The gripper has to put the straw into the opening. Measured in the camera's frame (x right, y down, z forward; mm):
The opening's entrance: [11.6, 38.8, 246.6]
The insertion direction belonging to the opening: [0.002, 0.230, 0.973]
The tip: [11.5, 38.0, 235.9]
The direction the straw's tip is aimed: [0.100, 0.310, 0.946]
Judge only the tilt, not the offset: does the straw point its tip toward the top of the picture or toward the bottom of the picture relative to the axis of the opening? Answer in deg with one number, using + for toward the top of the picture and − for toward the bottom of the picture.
-5
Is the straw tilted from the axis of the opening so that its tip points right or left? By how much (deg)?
right, 6°
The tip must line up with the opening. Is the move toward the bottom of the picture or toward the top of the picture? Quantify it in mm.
up, 1.7 mm
